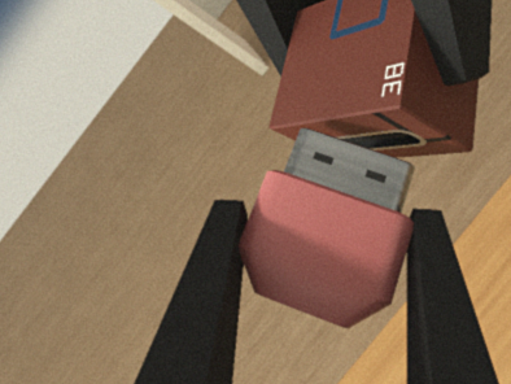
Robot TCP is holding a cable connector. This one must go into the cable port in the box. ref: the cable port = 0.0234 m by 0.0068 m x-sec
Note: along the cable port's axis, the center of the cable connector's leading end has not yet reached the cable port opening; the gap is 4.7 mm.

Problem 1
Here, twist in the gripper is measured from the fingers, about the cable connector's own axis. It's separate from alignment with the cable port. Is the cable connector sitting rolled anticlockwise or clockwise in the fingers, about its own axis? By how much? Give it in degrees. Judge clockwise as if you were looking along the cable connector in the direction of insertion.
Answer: anticlockwise, 2°
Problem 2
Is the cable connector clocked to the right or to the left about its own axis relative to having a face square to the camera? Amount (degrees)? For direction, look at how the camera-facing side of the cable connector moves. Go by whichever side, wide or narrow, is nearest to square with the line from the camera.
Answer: left, 3°
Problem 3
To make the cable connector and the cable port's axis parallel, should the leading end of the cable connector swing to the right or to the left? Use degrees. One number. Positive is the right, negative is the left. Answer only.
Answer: -9
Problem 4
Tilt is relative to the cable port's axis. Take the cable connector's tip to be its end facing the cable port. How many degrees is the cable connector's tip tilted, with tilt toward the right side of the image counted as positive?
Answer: 9°
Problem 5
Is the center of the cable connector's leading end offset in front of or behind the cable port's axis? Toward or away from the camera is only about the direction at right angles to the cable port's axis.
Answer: in front
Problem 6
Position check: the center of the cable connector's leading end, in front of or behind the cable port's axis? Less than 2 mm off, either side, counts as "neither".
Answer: in front
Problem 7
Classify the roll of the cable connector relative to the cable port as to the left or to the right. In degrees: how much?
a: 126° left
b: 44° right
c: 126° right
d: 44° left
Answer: b
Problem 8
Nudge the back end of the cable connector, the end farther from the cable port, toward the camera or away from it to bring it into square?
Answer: Toward the camera
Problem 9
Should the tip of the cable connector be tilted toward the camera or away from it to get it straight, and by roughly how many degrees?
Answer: Away from the camera, 3°
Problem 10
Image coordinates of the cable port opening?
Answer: (370, 142)
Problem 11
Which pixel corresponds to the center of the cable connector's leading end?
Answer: (356, 148)
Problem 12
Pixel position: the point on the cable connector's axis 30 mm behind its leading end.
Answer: (301, 309)
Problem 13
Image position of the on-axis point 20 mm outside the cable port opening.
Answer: (354, 238)
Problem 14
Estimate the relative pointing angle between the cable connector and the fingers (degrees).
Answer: 22°
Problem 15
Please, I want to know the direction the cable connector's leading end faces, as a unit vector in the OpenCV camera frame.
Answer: [0.33, -0.89, 0.32]
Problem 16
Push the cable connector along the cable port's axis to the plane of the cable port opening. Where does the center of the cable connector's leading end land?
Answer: (361, 125)
